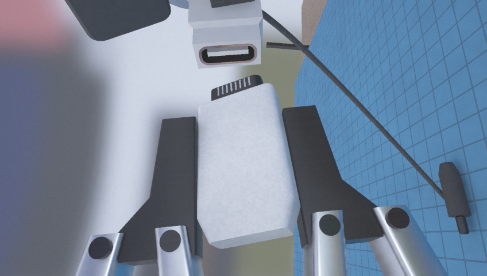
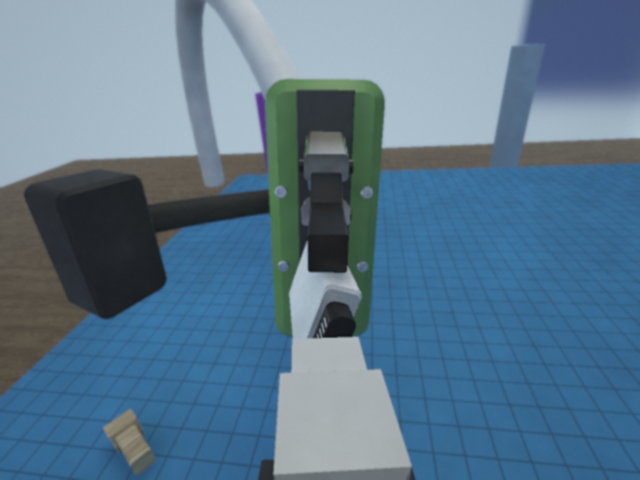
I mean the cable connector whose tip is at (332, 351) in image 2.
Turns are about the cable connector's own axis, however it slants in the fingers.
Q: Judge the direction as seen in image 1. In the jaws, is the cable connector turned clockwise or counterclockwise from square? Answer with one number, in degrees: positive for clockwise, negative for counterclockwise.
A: -19

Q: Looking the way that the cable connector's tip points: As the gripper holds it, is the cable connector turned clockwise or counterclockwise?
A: Counterclockwise
